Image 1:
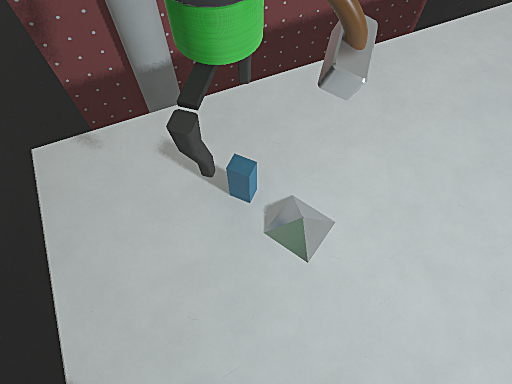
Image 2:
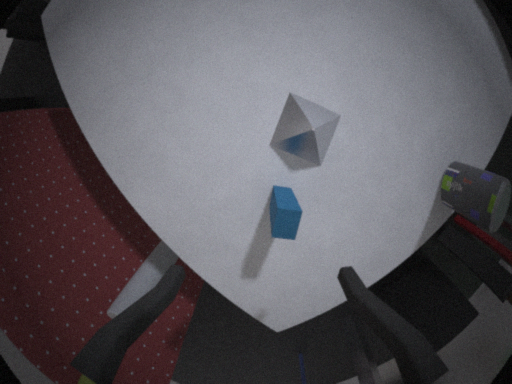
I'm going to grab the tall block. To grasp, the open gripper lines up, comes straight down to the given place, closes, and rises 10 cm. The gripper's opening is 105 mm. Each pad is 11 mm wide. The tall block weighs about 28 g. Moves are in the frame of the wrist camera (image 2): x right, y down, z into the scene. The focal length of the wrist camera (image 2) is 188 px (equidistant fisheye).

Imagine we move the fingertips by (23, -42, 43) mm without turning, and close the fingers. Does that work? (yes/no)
yes

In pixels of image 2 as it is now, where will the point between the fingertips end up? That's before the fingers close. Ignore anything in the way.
(287, 207)

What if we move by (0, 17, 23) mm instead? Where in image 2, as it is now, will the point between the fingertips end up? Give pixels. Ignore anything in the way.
(260, 282)

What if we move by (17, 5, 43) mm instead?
(279, 260)

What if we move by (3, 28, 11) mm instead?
(264, 302)

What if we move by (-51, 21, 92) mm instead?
(215, 257)

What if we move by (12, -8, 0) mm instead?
(280, 266)

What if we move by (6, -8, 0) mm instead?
(271, 265)

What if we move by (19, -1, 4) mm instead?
(289, 272)

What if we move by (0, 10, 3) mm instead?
(261, 288)
